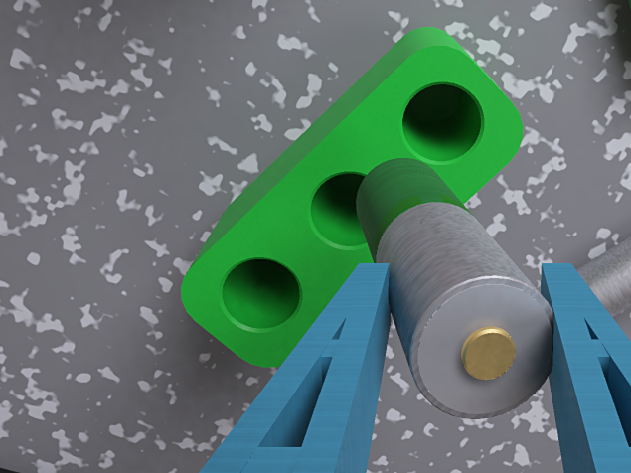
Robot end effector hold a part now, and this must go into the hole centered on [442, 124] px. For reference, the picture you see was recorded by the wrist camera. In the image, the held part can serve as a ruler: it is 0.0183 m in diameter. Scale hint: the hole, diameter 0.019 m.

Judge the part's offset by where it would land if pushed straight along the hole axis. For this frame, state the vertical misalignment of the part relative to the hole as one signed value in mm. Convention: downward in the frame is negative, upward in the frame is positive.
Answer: -9 mm
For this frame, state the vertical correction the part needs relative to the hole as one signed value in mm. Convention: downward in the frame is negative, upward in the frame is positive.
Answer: +9 mm
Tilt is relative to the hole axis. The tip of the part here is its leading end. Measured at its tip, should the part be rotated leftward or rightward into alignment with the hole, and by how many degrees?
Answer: Rightward, 8°
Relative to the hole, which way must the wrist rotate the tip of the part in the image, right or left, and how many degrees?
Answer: Right, 8 degrees
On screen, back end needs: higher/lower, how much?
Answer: Lower, 3°
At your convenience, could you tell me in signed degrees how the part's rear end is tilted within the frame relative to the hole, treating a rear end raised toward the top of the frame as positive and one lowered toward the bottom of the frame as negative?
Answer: +3°
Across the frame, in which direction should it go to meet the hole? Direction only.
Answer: right
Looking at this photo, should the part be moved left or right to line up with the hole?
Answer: It should be moved right.
